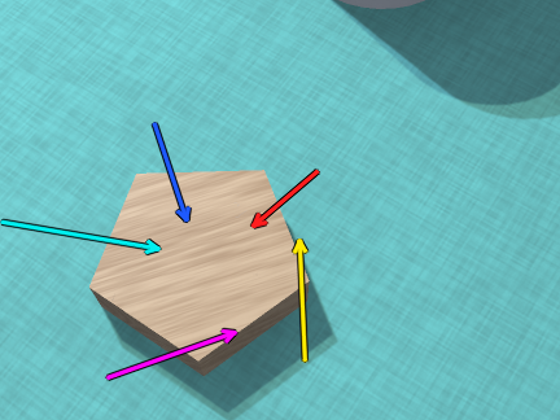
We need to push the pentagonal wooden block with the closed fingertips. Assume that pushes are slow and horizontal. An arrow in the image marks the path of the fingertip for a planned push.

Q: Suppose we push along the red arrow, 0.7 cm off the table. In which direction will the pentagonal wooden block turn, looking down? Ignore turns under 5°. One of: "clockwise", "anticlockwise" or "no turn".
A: no turn
